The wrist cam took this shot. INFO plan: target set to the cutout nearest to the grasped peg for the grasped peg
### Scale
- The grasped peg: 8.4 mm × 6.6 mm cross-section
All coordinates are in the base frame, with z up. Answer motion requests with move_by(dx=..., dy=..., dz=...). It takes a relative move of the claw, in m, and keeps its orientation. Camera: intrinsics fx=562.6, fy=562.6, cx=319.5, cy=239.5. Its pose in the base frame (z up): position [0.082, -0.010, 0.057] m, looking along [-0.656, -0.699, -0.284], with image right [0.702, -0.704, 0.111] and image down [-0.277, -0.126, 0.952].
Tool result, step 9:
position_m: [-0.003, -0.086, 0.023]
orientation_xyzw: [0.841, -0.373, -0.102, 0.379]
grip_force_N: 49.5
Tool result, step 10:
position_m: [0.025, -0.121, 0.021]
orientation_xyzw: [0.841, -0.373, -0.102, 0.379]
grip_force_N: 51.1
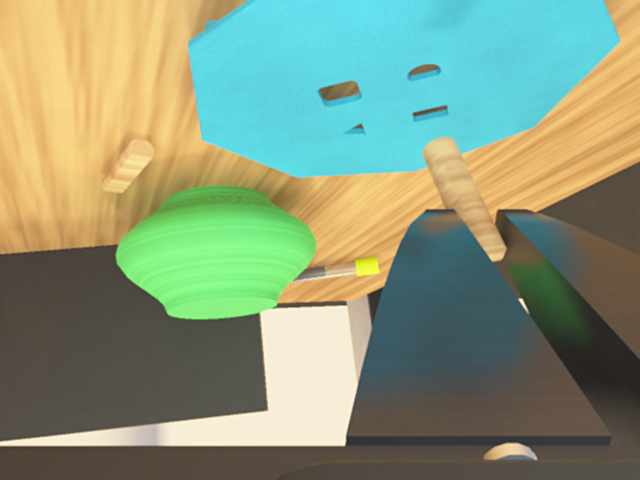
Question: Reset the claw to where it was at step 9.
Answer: move_by(dx=-0.028, dy=0.035, dz=0.002)
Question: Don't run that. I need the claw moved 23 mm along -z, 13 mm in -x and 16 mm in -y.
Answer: move_by(dx=-0.013, dy=-0.016, dz=-0.023)
